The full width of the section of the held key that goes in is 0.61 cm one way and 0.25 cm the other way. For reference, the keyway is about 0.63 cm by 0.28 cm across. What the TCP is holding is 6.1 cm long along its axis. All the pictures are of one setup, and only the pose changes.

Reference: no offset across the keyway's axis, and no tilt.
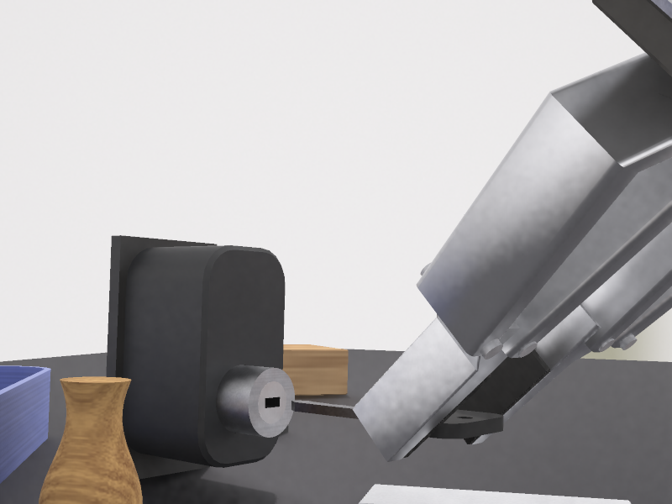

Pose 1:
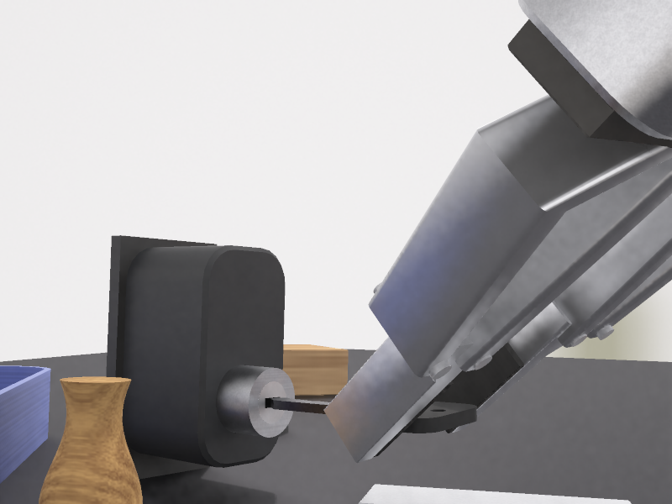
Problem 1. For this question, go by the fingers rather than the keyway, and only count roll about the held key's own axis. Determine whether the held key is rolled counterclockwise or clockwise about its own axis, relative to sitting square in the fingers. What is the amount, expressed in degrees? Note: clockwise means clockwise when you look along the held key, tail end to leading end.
Clockwise, 2 degrees
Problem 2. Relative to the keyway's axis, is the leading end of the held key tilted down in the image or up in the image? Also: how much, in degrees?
Down, 1 degree
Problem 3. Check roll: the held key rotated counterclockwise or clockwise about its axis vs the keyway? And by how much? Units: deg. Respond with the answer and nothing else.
Counterclockwise, 3 degrees
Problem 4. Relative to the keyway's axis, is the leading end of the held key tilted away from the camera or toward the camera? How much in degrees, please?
Toward, 1 degree
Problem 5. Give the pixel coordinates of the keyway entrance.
[272, 402]

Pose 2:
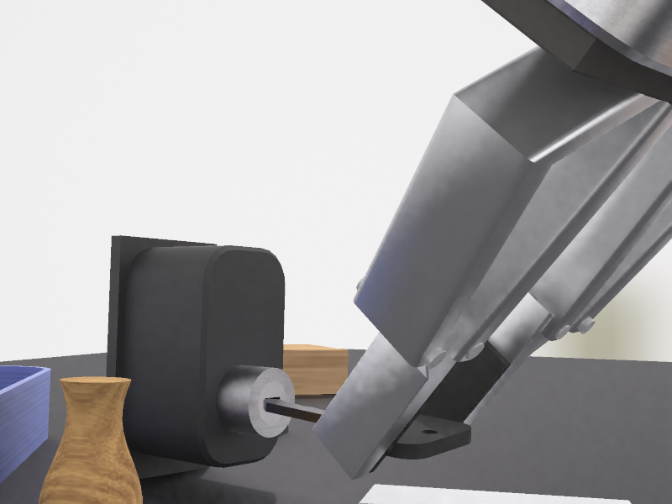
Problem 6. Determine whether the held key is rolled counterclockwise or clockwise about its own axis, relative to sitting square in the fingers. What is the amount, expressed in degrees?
0 degrees
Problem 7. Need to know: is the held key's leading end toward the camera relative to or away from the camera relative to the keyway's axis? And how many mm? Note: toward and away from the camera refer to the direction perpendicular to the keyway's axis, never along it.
Toward, 6.7 mm
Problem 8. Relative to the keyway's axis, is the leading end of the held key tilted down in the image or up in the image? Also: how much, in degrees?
Up, 4 degrees
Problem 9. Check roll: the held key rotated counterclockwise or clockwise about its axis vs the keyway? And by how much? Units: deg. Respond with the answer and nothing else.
Counterclockwise, 5 degrees
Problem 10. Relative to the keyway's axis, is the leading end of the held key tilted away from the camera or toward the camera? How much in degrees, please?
Away, 1 degree
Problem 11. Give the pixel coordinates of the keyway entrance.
[272, 402]

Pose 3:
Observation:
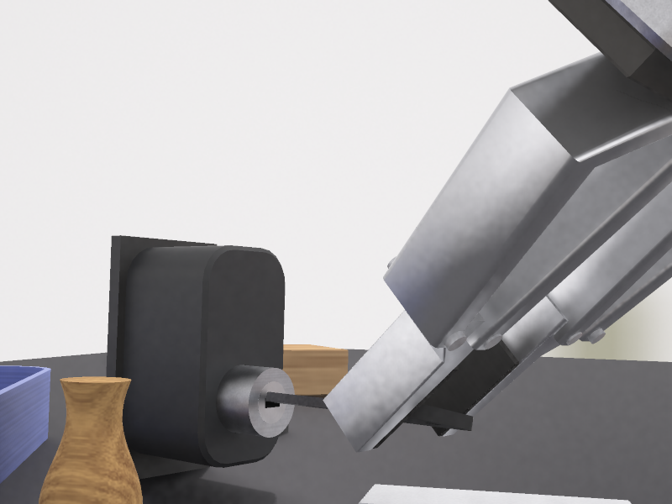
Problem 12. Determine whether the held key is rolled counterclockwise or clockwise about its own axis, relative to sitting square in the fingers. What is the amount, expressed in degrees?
Clockwise, 11 degrees
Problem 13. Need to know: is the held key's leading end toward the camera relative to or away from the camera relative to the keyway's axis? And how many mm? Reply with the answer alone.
Toward, 2.5 mm
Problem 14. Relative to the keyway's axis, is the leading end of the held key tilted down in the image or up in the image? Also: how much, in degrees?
0 degrees
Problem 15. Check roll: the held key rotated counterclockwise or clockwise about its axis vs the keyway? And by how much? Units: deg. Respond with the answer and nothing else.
Clockwise, 11 degrees
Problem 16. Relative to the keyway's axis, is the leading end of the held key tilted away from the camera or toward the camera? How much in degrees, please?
0 degrees
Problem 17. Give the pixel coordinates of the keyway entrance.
[272, 402]

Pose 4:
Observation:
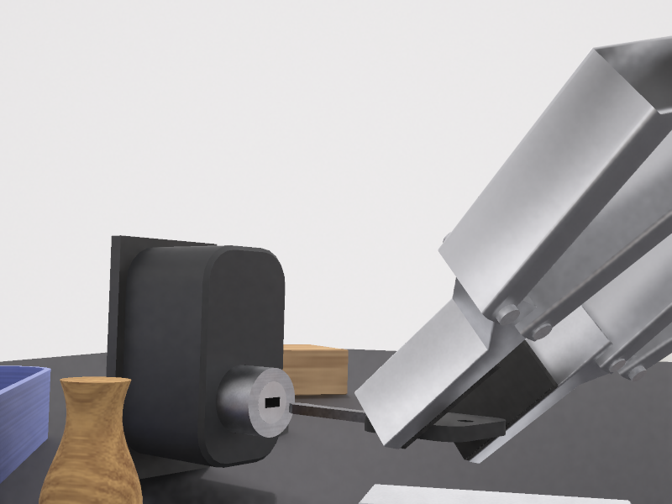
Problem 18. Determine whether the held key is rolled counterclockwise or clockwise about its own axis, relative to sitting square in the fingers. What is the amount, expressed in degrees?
Counterclockwise, 11 degrees
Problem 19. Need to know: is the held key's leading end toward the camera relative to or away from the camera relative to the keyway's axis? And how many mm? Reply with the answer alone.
Toward, 4.9 mm
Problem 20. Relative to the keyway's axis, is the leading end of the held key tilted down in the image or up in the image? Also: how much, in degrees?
0 degrees
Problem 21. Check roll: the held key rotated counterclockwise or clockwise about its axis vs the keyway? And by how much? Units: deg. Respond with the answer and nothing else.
Clockwise, 1 degree
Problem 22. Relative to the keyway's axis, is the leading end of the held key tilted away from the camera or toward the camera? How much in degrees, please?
Away, 1 degree
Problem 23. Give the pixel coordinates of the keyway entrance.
[272, 402]

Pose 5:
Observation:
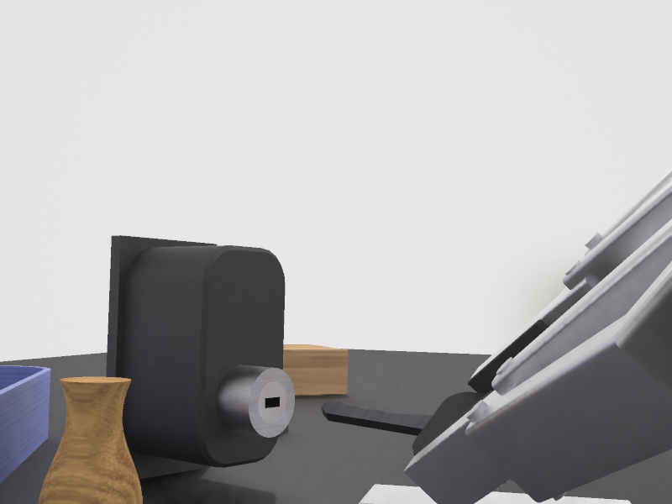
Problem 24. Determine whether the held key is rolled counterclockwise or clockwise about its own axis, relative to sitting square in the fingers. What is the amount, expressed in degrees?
0 degrees
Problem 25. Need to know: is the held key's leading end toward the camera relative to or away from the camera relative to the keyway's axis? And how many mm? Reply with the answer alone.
0.0 mm
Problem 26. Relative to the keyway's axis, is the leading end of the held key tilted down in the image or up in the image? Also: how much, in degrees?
Up, 2 degrees
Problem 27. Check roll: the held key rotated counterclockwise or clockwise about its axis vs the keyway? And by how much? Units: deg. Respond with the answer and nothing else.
Counterclockwise, 30 degrees
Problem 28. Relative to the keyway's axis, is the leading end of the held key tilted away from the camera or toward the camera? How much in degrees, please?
Toward, 5 degrees
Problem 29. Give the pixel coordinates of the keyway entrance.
[272, 402]

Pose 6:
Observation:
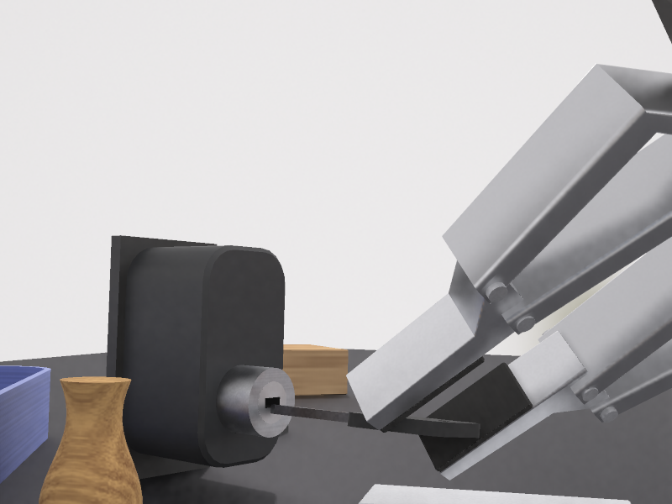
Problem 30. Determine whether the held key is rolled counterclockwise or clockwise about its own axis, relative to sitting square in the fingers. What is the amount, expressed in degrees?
Counterclockwise, 20 degrees
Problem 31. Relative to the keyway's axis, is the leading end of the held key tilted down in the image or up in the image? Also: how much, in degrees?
0 degrees
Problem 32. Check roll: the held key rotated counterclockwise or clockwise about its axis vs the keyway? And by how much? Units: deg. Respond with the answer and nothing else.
Clockwise, 7 degrees
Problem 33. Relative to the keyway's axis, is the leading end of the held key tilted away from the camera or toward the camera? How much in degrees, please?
Toward, 3 degrees
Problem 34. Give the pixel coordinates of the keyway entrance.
[272, 402]
